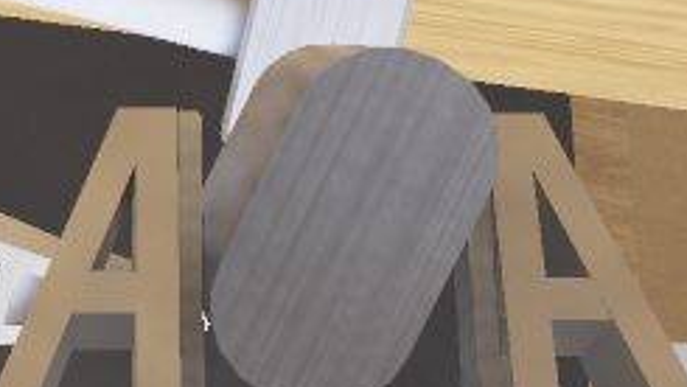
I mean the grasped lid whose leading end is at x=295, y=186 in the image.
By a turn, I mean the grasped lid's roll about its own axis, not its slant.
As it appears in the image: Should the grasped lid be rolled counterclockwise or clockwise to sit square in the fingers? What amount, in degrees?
25.5° counterclockwise
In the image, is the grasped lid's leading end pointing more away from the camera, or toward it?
away
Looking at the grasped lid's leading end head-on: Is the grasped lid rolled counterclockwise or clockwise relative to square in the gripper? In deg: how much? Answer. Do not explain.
25.5° counterclockwise
